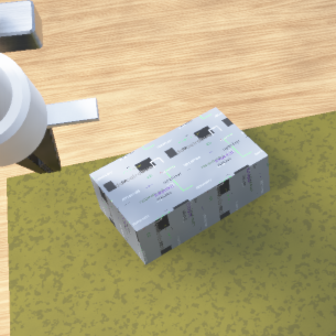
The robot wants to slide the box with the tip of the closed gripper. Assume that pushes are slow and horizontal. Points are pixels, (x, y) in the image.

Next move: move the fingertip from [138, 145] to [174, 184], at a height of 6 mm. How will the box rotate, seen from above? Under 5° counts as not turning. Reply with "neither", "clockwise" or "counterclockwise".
neither
